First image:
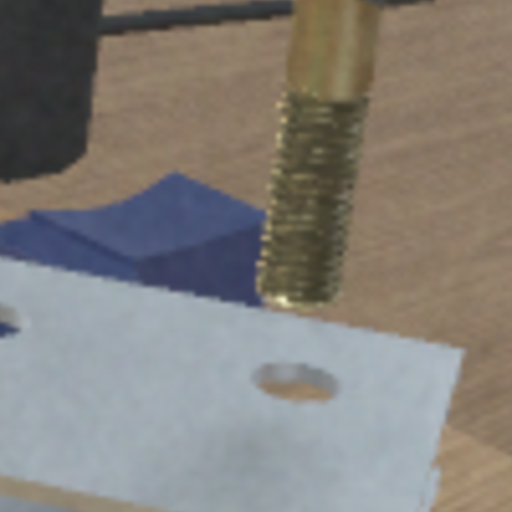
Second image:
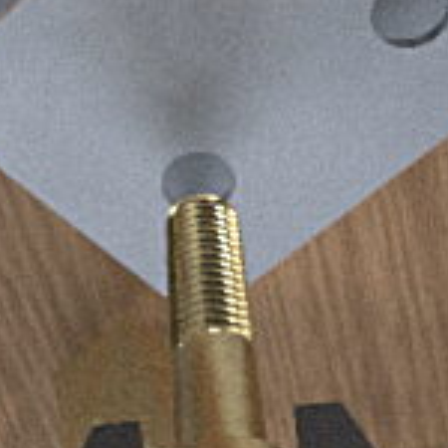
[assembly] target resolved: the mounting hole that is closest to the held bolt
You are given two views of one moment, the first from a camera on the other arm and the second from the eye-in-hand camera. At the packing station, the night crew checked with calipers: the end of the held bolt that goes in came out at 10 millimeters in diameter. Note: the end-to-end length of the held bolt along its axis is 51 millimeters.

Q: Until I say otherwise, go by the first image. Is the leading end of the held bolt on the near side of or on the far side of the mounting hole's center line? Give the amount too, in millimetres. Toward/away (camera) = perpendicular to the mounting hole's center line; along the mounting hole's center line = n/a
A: near side, 1 mm
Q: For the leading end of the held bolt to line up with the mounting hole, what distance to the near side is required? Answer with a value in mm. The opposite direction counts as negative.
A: -1
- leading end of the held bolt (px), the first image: (297, 293)
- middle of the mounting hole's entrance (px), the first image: (296, 382)
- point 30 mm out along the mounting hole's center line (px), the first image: (332, 142)
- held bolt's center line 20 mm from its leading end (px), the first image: (321, 130)
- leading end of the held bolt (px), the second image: (201, 222)
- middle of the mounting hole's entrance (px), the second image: (198, 183)
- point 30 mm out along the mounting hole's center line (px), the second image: (211, 331)
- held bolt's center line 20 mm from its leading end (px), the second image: (210, 328)
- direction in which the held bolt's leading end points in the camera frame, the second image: [-0.01, -0.49, 0.87]
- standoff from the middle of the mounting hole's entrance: 12 mm
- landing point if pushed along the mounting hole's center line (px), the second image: (197, 171)
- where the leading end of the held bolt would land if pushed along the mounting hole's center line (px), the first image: (283, 385)
